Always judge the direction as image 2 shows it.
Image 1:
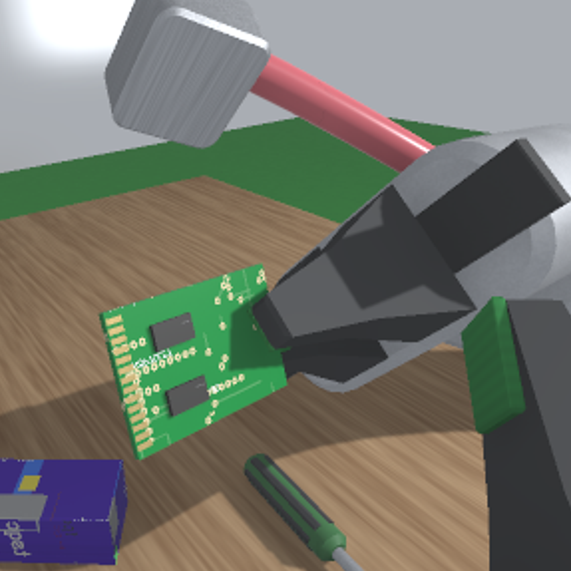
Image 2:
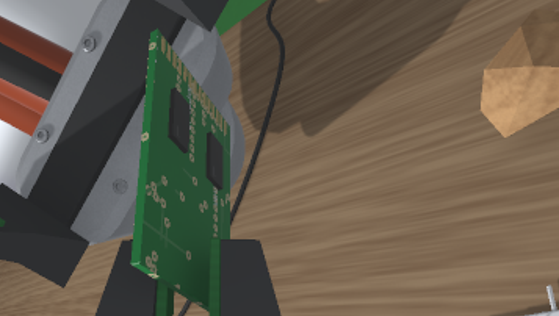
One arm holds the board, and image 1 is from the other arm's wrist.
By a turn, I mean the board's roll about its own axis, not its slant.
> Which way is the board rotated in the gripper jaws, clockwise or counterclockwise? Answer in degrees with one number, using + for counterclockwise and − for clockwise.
26

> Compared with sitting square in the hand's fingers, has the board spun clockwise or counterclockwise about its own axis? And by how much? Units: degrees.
counterclockwise, 26 deg

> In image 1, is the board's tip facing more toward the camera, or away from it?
toward
